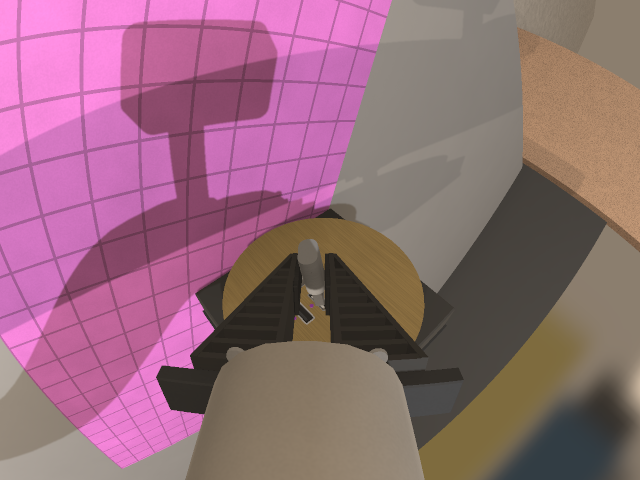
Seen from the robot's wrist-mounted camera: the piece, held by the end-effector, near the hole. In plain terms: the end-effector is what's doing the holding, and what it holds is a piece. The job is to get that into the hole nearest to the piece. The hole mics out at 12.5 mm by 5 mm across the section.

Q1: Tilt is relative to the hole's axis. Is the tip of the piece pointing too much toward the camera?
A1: Yes
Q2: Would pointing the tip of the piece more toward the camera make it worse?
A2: Yes
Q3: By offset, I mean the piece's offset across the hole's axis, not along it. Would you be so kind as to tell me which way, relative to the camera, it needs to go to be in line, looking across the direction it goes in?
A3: Away from the camera
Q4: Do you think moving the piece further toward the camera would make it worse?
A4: Yes
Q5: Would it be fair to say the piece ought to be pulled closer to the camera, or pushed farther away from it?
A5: pushed
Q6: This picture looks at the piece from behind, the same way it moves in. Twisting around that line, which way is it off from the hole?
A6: Clockwise.
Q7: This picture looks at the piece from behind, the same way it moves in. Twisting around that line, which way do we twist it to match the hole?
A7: Counterclockwise.
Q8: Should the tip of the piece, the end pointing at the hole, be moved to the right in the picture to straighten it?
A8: No
